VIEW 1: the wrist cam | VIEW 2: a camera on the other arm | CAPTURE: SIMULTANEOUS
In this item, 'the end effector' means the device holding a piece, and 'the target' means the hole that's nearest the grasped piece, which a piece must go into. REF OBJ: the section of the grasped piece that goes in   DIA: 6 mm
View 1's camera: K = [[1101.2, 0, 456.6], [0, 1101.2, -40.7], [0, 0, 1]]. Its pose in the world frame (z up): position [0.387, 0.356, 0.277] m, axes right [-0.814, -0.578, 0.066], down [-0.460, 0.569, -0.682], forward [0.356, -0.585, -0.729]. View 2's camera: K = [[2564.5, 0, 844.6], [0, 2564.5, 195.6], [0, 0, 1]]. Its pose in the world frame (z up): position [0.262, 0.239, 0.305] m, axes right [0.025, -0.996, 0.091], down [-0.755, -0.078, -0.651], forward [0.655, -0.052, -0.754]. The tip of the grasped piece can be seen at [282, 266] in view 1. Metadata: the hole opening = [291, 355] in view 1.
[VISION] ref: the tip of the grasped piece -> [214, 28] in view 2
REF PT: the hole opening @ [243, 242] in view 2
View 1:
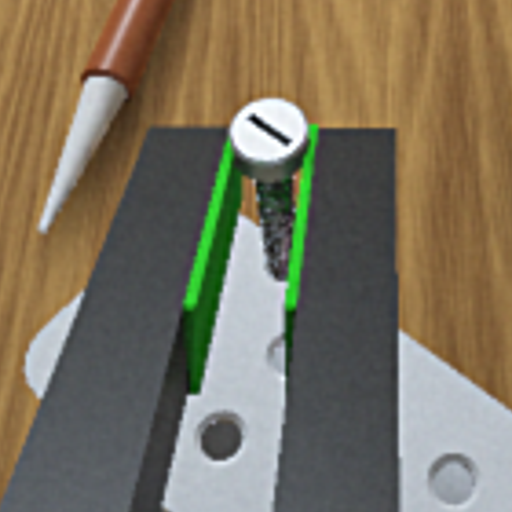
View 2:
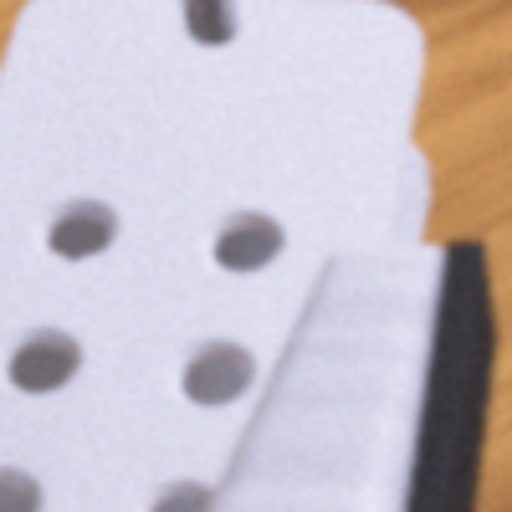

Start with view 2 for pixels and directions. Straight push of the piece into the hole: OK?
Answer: Yes. It's lined up and straight, so guide it straight in.
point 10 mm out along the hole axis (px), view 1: [289, 332]
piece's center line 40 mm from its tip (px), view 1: [269, 131]
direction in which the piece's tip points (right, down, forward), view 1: [-0.07, 0.68, 0.73]
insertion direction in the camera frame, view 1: [-0.07, 0.68, 0.73]
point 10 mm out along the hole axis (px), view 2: [235, 186]
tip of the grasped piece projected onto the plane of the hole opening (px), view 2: [243, 242]
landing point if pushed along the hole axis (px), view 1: [292, 355]
